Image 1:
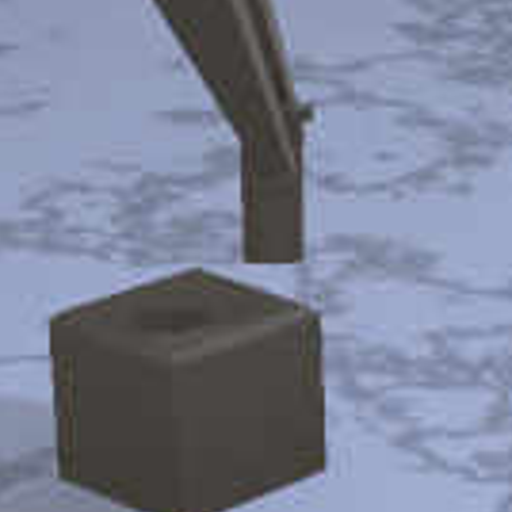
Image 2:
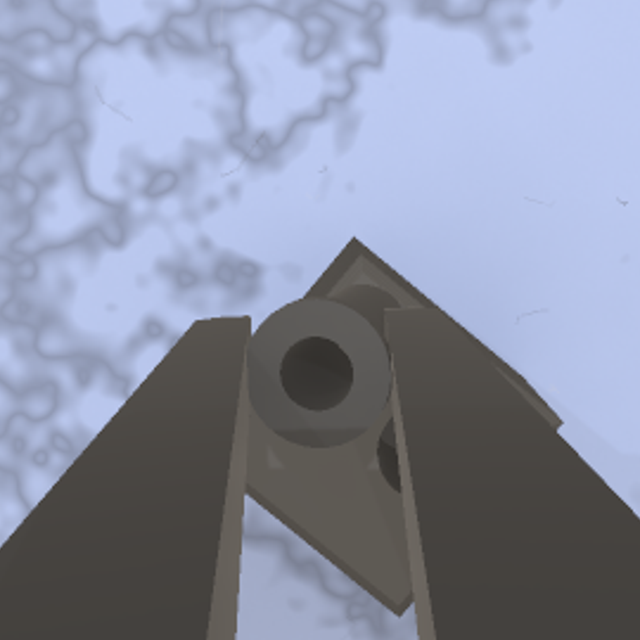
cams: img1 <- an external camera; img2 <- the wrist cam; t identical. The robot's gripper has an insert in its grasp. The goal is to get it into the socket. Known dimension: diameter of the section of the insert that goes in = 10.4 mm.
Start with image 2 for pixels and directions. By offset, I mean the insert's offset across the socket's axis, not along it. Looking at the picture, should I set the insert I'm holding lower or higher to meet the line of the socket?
lower
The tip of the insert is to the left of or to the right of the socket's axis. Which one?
left
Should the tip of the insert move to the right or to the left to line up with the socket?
right
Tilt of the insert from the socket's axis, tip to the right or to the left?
right
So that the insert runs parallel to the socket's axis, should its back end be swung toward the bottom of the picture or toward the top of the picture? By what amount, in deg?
0 degrees
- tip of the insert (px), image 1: [273, 260]
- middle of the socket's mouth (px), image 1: [170, 320]
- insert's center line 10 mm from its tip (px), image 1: [272, 202]
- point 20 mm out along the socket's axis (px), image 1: [164, 209]
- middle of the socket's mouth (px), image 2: [426, 451]
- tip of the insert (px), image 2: [363, 329]
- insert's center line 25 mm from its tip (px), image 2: [319, 370]
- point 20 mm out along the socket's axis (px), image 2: [443, 499]
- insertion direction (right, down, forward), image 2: [-0.04, -0.04, 1.00]
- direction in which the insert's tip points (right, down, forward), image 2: [0.17, -0.05, 0.98]
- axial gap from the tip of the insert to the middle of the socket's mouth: 8.2 mm
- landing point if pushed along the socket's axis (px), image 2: [360, 318]
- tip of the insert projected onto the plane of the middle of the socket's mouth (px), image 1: [275, 304]
